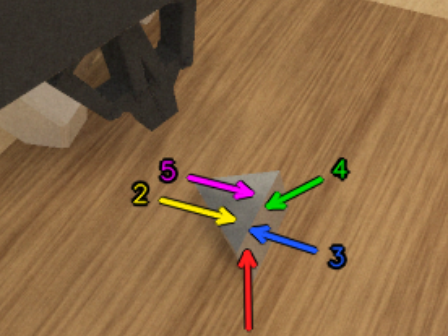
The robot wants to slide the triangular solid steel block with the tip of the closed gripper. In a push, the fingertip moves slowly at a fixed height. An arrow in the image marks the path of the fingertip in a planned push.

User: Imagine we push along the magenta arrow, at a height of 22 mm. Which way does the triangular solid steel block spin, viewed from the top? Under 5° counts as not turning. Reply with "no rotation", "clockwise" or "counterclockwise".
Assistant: clockwise
